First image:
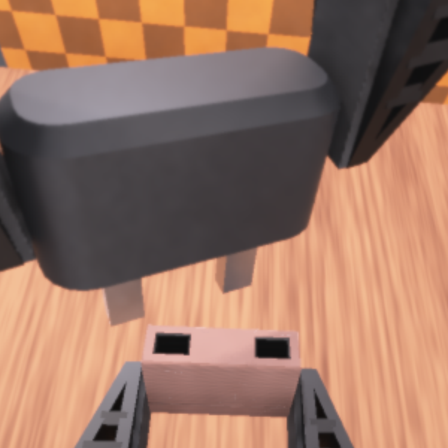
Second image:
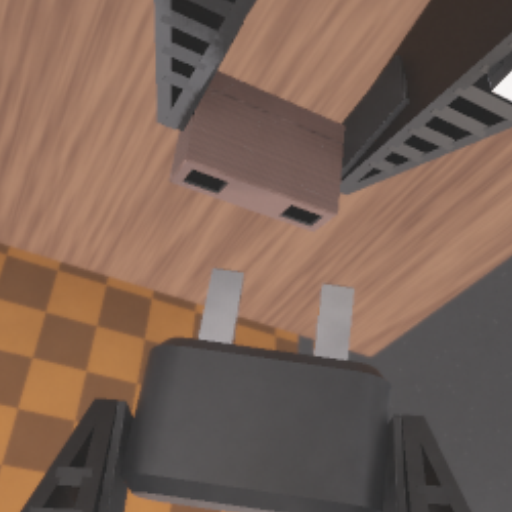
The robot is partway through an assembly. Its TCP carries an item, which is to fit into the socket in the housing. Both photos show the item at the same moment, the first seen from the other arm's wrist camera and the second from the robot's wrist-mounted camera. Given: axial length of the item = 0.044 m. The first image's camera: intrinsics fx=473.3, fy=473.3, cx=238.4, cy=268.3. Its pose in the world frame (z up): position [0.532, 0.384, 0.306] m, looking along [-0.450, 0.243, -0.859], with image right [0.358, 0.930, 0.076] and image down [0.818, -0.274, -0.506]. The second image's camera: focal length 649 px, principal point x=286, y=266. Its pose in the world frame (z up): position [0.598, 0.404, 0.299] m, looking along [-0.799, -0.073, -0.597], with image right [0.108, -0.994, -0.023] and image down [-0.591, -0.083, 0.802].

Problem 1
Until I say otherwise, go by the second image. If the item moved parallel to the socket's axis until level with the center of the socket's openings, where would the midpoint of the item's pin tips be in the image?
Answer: x=290, y=211

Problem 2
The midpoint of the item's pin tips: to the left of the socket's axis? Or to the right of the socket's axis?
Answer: right

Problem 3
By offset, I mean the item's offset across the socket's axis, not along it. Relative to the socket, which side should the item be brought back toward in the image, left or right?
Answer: Left

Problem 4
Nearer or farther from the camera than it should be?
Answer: farther

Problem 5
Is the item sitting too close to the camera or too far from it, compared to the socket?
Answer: Too far

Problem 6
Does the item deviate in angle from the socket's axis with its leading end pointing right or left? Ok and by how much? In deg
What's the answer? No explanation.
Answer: right, 1.9°

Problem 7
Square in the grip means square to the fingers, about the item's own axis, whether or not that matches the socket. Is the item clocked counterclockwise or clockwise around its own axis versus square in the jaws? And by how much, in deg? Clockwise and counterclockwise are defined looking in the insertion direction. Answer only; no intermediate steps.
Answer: counterclockwise, 0.1°

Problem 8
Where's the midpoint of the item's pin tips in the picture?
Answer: x=283, y=280

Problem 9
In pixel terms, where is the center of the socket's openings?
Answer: x=254, y=199

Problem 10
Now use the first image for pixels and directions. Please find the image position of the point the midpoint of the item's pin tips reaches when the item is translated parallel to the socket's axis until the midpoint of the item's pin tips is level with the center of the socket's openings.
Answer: x=184, y=345

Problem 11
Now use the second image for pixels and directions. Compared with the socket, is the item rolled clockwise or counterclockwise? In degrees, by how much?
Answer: counterclockwise, 25.5°

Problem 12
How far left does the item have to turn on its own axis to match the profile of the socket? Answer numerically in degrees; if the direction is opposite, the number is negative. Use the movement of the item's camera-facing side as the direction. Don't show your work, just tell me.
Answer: -25.5

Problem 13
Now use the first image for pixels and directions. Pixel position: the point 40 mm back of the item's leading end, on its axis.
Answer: x=181, y=109

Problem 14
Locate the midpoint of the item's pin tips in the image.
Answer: x=181, y=299

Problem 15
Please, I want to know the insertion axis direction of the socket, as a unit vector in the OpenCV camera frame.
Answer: [-0.05, 0.68, 0.73]

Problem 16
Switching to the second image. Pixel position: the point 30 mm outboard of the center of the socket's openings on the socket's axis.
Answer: x=235, y=337

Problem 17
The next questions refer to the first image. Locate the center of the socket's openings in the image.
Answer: x=222, y=345

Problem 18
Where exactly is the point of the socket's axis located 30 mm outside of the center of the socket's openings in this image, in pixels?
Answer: x=226, y=248

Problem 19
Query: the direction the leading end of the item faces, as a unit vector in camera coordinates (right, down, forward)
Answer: [-0.09, 0.68, 0.73]

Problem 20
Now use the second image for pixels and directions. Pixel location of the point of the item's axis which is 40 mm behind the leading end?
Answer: x=252, y=487
